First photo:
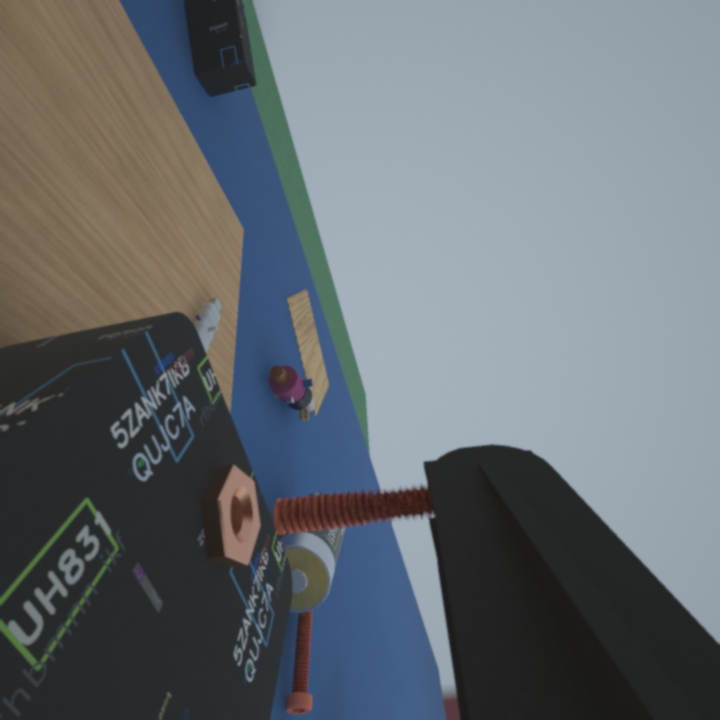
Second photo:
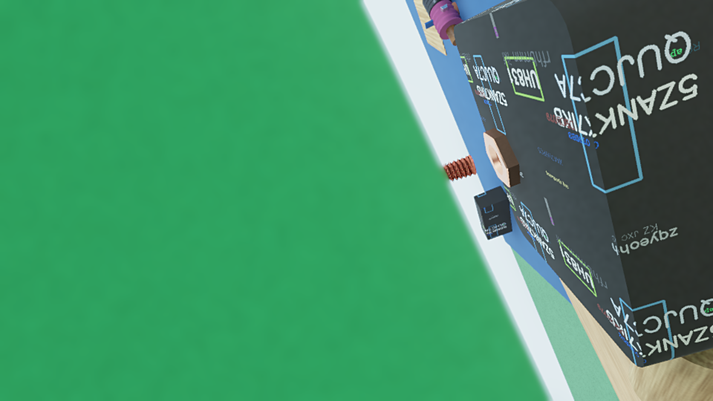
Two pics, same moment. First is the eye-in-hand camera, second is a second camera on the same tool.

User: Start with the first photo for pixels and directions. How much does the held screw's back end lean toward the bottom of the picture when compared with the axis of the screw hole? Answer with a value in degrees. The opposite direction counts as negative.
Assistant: 2
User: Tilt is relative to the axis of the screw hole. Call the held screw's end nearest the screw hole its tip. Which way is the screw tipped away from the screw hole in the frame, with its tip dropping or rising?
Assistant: rising
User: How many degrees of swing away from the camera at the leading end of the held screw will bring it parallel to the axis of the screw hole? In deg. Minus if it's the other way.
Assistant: 4
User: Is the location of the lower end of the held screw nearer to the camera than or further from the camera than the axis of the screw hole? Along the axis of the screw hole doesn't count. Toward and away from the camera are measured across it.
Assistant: further
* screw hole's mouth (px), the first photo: [242, 514]
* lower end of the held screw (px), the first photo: [278, 516]
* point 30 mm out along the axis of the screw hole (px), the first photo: [374, 493]
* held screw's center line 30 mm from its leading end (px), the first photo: [412, 502]
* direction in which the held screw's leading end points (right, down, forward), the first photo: [-0.99, 0.12, 0.04]
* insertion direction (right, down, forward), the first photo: [-0.98, 0.18, 0.09]
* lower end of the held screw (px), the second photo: [473, 164]
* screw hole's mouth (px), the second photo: [495, 159]
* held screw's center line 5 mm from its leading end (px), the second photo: [459, 169]
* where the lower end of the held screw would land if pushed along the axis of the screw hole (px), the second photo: [494, 155]
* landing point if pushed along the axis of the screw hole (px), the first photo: [244, 521]
